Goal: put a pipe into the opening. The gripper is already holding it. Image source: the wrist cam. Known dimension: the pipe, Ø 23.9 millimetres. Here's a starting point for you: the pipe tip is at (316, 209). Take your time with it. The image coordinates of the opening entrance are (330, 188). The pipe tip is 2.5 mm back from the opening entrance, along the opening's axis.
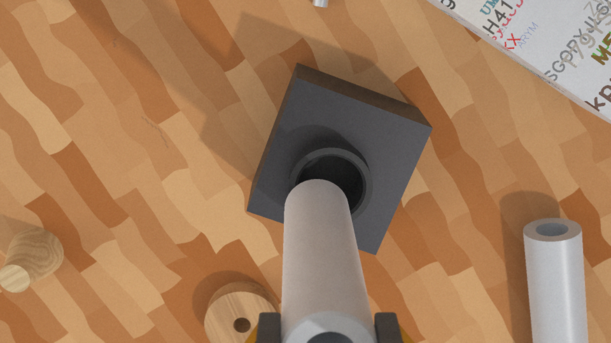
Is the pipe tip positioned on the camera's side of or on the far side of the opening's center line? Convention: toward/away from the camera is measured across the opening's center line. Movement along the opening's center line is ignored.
Far side
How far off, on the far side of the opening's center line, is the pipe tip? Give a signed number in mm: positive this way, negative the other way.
6.9
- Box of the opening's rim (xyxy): [297, 156, 363, 218]
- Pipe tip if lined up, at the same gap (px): (331, 190)
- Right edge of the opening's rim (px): (363, 184)
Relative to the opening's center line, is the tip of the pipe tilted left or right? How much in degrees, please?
0°
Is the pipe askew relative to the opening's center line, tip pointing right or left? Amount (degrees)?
0°
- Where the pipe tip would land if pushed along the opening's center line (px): (316, 206)
